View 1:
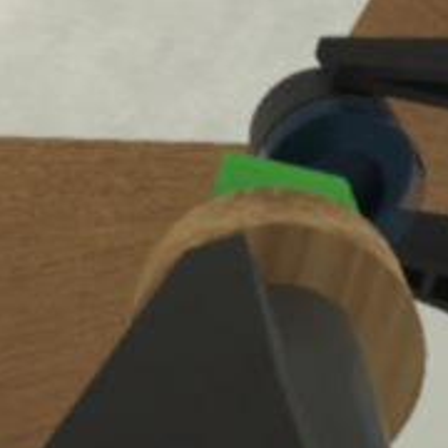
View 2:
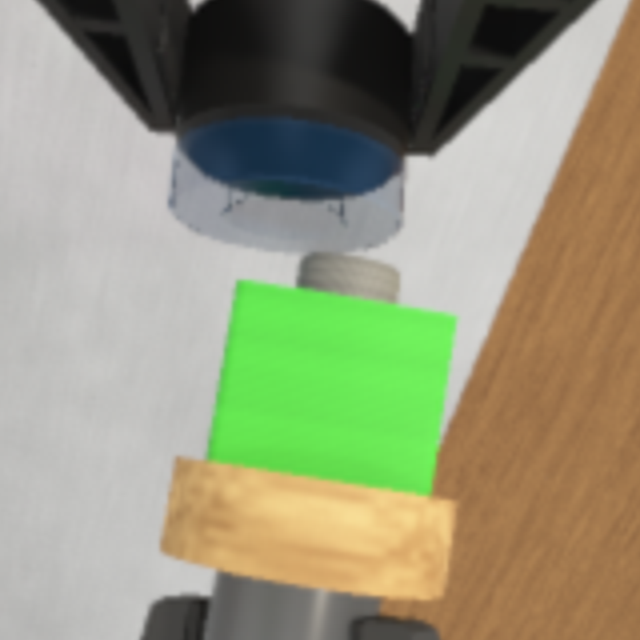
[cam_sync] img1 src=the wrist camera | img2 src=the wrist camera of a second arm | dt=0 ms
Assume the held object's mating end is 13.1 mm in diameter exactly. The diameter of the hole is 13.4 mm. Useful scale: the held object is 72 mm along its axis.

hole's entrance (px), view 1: (343, 191)
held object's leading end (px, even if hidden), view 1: (263, 229)
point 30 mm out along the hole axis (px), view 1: (383, 298)
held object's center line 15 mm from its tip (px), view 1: (267, 272)
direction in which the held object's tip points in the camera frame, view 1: [-0.05, -0.24, 0.97]
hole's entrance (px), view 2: (285, 220)
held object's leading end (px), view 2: (350, 265)
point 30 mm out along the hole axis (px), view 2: (263, 476)
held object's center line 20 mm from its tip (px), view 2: (325, 420)
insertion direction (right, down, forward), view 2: [0.07, -0.98, 0.16]
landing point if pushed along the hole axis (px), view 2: (351, 253)
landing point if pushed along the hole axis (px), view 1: (262, 224)
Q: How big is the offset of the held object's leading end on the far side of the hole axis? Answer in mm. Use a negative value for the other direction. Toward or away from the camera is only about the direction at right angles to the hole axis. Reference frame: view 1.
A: 1.9
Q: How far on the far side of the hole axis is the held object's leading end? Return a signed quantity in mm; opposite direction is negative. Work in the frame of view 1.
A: 1.9
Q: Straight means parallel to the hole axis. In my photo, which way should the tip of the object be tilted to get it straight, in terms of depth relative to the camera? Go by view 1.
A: Toward the camera
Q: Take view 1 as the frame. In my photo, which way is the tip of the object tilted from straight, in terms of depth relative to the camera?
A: Away from the camera
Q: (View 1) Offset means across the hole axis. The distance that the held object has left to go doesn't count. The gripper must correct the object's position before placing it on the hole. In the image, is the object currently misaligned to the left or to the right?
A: To the left
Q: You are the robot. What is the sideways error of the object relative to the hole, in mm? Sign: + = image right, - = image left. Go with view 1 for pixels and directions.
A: -13.9 mm
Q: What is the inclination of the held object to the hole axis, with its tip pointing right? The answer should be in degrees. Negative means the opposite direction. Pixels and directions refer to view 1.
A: 1
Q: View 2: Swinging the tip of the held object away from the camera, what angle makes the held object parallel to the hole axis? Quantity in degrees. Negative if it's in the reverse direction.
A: 4
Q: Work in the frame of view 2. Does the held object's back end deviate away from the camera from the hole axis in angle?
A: yes
